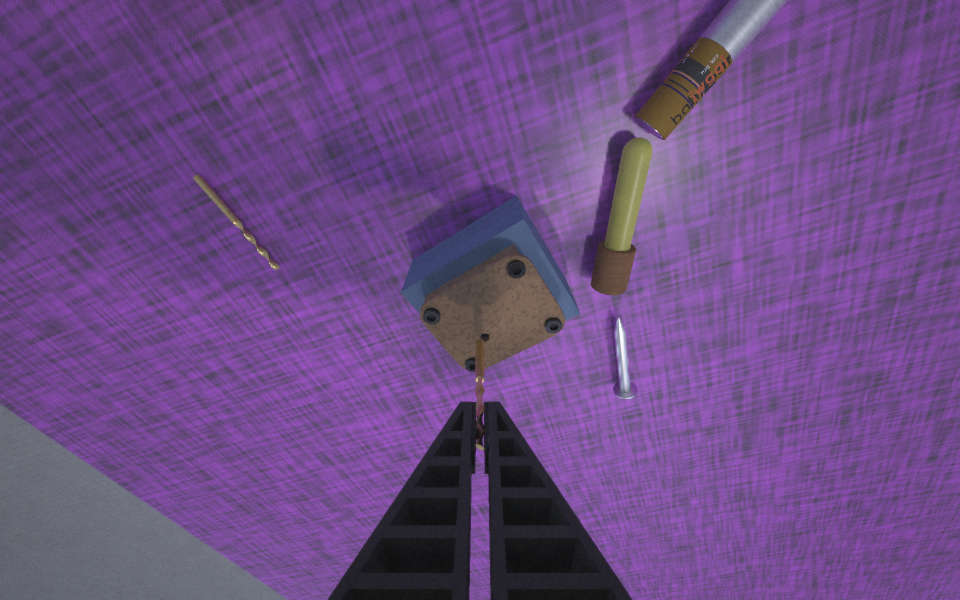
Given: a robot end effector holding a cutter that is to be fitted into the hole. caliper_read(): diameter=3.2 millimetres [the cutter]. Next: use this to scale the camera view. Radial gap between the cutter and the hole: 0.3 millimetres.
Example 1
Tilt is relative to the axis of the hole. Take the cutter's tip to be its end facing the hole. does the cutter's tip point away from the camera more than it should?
yes
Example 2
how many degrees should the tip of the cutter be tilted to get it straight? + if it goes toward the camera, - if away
+2°
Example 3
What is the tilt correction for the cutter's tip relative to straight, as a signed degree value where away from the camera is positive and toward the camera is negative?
-2°
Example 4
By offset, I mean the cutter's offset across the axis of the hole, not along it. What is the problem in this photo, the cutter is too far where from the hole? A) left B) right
A
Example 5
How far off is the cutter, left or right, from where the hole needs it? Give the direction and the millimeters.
2 mm left
